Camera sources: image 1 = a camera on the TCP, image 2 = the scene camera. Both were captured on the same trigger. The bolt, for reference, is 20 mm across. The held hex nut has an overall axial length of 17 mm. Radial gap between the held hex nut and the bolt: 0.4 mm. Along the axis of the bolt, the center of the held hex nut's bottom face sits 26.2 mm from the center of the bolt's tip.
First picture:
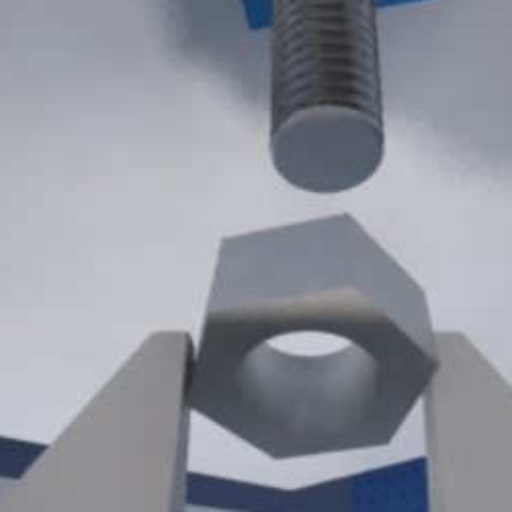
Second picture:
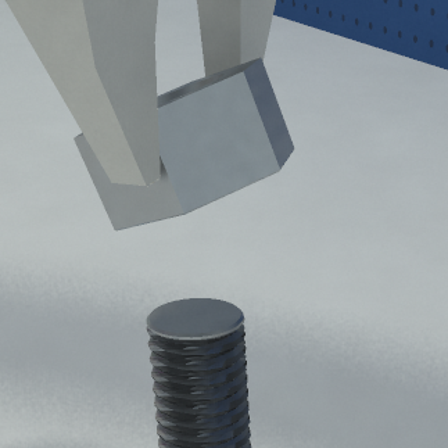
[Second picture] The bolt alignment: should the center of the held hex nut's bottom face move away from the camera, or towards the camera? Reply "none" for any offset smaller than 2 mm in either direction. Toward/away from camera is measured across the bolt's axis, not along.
Away
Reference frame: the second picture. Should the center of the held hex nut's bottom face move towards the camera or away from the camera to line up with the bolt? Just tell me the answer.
Away
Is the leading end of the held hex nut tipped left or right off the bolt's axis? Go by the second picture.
Right
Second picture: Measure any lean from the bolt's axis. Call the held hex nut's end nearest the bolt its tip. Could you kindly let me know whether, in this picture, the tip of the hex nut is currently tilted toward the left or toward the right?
The tip is tilted toward the right.
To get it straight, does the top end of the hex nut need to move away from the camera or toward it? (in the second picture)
Toward
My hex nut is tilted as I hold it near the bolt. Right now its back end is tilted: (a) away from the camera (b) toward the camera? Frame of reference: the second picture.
a
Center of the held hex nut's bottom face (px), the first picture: (309, 309)
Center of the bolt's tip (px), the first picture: (327, 157)
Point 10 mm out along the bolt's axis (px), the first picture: (328, 204)
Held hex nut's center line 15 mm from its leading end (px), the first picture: (308, 376)
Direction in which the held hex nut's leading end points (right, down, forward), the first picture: [0.00, -0.73, 0.68]
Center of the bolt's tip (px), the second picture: (195, 315)
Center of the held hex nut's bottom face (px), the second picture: (206, 190)
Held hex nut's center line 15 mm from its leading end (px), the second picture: (173, 108)
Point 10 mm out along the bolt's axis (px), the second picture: (191, 266)
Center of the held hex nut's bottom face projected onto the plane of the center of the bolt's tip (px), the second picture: (215, 324)
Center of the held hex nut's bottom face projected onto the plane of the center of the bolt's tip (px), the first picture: (308, 181)
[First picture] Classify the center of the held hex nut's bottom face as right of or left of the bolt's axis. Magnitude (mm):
Left, 3.4 mm
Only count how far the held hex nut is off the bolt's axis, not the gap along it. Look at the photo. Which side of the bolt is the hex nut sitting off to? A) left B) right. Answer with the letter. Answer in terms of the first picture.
A
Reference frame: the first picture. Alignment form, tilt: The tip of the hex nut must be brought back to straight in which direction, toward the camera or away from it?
The tip must be brought back 20.7° toward the camera.
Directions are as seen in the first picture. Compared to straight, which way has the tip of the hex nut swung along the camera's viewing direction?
Away from the camera
